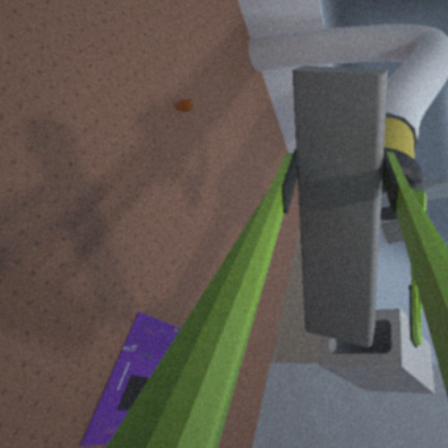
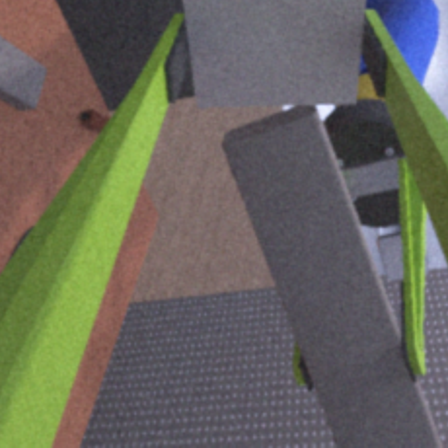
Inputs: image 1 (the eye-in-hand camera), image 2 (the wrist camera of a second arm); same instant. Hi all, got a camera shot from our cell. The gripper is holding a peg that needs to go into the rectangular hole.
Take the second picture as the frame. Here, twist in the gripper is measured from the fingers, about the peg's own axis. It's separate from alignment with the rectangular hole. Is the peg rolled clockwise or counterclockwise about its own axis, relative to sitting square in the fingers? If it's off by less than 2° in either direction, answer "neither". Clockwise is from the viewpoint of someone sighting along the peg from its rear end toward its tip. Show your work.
Across its tip, its midline runs from [223, 139] to [316, 105]
Square in the fingers, that would run from [226, 133] to [315, 110]
So it's rolled about 15° clockwise
So: Clockwise
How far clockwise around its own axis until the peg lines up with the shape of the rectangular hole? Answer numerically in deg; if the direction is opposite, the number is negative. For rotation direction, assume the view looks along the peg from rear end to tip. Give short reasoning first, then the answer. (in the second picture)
Across its tip, its midline runs from [223, 139] to [316, 105]
Matched to the rectangular hole, that would run from [223, 137] to [316, 106]
So it's rolled about 5° clockwise
So: -5
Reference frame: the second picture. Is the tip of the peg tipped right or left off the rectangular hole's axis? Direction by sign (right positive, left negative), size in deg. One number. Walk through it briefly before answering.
Tip at [269, 122]
50 mm back along its center line: [314, 243]
If it were straight, that would be at [271, 207]
The difference has a component of 40.1 px right
At about 2.47 px/mm, that's 40.1 / 2.47 = 16.2 mm
Its rear end leans asin(16.2 / 50) = 19° that way, so its tip points left
So: -19
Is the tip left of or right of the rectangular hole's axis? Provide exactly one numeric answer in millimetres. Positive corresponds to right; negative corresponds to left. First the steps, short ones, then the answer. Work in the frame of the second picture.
Tip at [269, 122], rectangular hole at [276, 76]
Gap along the axis ≈ 22.9 mm
Pushed straight in, it lands at [268, 75]
Its miss has a component of 8.0 px left
Scale that way ≈ 2.86 px/mm
Offset = 8.0 / 2.86 = 2.8 mm
So: -2.8
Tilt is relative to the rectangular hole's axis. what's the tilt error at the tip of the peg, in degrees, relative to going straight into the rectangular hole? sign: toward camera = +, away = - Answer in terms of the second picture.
-25°
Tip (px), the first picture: [340, 326]
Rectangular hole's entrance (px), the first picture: [359, 336]
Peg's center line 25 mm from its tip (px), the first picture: [340, 292]
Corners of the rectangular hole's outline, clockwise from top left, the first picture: [331, 321], [391, 319], [391, 353], [328, 353]
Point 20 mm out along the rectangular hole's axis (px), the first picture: [346, 326]
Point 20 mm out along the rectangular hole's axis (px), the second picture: [276, 118]
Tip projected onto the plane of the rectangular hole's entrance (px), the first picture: [355, 338]
